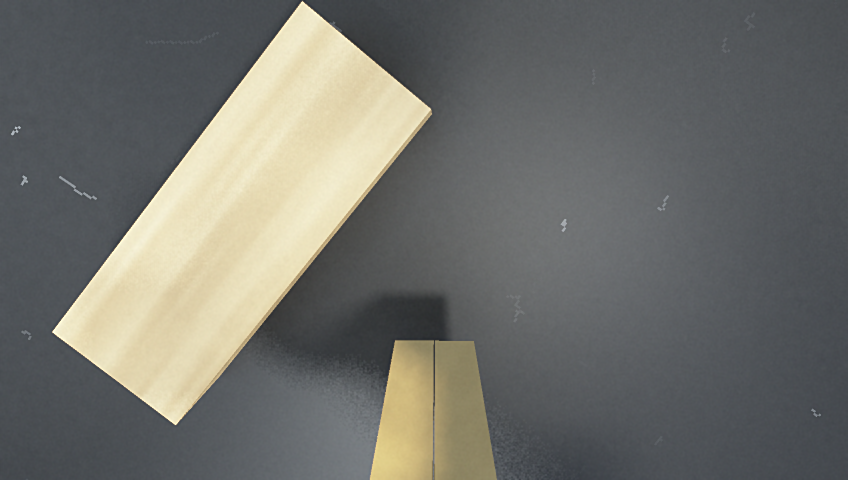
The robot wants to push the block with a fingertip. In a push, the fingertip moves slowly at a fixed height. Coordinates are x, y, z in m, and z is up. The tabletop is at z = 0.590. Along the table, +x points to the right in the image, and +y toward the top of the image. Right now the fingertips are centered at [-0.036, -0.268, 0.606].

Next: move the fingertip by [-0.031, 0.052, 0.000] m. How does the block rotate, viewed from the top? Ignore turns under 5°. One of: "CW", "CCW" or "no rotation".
CCW

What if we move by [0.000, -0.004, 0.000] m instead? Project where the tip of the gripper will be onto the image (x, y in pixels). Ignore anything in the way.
[434, 391]

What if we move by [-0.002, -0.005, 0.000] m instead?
[421, 396]
